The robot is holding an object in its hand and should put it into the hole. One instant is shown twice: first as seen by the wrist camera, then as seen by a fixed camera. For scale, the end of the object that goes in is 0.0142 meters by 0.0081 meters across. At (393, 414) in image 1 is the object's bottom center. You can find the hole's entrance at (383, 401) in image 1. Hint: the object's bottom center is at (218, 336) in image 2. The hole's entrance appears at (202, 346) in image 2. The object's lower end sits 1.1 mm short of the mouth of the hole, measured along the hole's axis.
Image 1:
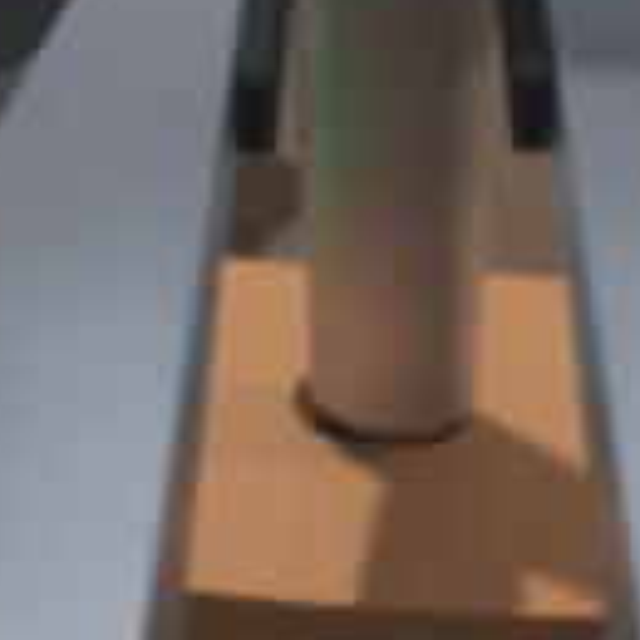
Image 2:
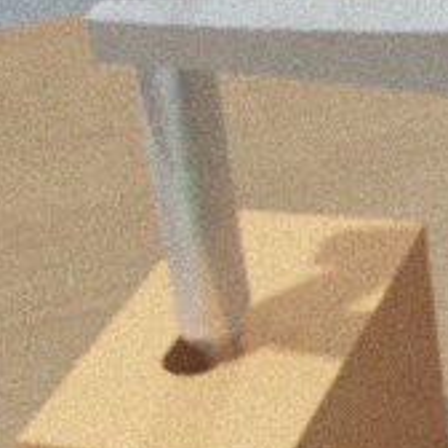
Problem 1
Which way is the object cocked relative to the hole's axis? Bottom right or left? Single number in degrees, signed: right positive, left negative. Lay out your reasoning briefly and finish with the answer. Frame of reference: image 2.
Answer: Bottom at (218, 336)
30 mm back along its center line: (189, 154)
If it were straight, that would be at (187, 153)
The difference has a component of 1.4 px right
At about 7.16 px/mm, that's 1.4 / 7.16 = 0.2 mm
Its top leans asin(0.2 / 30) = 0° that way
=> 0

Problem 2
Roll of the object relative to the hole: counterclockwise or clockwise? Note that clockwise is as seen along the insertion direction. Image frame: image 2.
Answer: clockwise

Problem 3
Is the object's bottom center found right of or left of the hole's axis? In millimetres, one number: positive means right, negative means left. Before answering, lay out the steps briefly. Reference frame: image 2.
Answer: Bottom at (218, 336), hole at (202, 346)
Gap along the axis ≈ 1.1 mm
Pushed straight in, it lands at (219, 343)
Its miss has a component of 17.7 px right
Scale that way ≈ 6.83 px/mm
Offset = 17.7 / 6.83 = 2.6 mm
=> 2.6
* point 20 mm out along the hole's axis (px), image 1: (383, 251)
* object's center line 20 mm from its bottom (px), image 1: (393, 264)
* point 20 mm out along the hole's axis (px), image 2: (181, 226)
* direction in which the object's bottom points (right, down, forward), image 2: [0.11, 0.91, 0.40]
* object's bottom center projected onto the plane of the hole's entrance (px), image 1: (393, 422)
